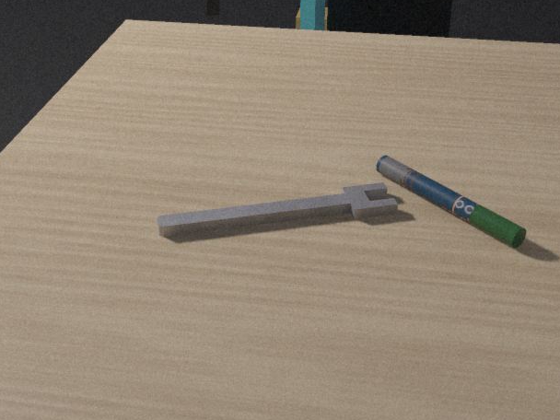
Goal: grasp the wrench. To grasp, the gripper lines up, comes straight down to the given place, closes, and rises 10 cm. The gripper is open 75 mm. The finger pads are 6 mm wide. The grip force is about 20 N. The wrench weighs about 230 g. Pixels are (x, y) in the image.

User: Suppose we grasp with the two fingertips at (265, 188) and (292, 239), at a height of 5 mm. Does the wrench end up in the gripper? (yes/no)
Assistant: yes
